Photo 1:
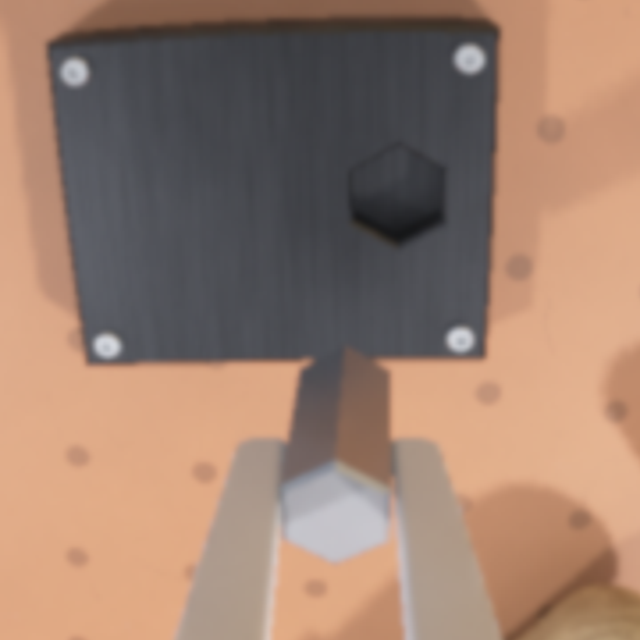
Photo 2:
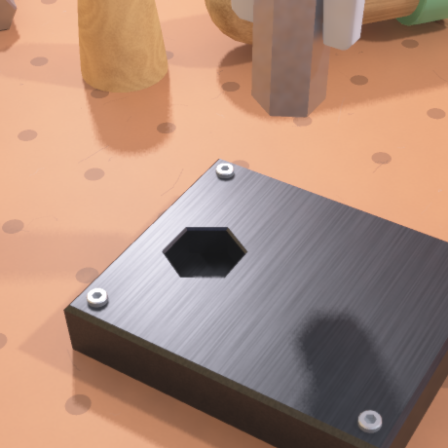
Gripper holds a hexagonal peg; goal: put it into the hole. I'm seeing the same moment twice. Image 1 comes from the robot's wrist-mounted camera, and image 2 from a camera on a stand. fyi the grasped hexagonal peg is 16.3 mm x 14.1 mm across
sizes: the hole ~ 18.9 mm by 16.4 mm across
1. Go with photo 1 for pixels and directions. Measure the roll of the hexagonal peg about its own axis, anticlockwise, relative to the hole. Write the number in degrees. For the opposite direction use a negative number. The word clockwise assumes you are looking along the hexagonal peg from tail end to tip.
-1
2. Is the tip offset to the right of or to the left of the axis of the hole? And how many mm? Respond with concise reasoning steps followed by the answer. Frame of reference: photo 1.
Tip at (345, 390), hole at (398, 197)
Gap along the axis ≈ 33.0 mm
Pushed straight in, it lands at (343, 306)
Its miss has a component of 64.5 px to the left
Scale that way ≈ 5.53 px/mm
Offset = 64.5 / 5.53 = 11.7 mm
Answer: left, 11.7 mm
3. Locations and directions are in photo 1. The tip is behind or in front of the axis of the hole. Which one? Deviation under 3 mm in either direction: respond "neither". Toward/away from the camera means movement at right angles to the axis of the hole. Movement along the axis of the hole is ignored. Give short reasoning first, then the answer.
Photo 1: tip at (345, 390), hole at (398, 197)
Photo 2: tip at (288, 99), hole at (204, 251)
Let g be the gap along the axis, d the offset away from photo 1's camera, and s the offset to the right in photo 1
s ≈ -11.7 mm
In photo 1 it looks 27.9 mm out along the axis: 0.3 g + 0.95 d + 0.1 s = 27.9
In photo 2 it looks 31.9 mm out along the axis: 0.74 g + 0.58 d + 0.35 s = 31.9
Solving: g = 32.8 mm, d = 20.3 mm
Answer: behind
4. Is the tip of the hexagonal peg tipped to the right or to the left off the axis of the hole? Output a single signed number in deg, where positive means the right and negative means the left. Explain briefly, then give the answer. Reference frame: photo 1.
Tip at (345, 390)
30 mm back along its center line: (336, 498)
If it were straight, that would be at (346, 498)
The difference has a component of 9.7 px to the left
At about 7.65 px/mm, that's 9.7 / 7.65 = 1.3 mm
Its tail end leans asin(1.3 / 30) = 2° that way, so its tip points to the right
Answer: 2
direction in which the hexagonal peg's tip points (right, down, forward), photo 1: [0.06, -0.53, 0.84]
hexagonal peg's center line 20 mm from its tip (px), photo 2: (293, 17)
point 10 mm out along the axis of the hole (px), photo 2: (202, 219)
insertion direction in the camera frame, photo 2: [0.00, 0.70, 0.71]
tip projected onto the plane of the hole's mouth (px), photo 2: (286, 214)
